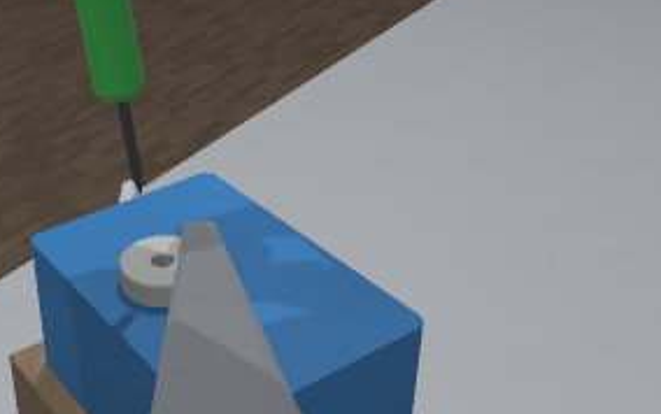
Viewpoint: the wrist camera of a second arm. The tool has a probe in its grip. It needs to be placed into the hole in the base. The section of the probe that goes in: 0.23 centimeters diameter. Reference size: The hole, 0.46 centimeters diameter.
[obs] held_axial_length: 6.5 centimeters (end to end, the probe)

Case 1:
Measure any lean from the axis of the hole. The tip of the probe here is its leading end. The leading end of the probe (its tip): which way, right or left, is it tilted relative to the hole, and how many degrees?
Right, 7.3°
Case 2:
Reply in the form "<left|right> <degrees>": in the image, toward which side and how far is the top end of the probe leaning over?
left 7.3
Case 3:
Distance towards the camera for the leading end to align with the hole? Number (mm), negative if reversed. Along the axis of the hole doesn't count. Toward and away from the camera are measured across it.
1
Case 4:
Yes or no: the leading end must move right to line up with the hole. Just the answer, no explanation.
yes
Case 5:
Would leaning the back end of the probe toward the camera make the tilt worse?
No
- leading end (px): (140, 193)
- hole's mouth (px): (162, 259)
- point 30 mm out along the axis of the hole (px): (156, 126)
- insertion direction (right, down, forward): [0.06, 0.88, 0.48]
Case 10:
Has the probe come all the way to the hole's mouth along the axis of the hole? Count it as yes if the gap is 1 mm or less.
no
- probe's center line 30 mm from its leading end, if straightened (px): (132, 50)
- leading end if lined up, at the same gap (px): (159, 194)
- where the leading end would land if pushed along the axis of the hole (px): (144, 258)
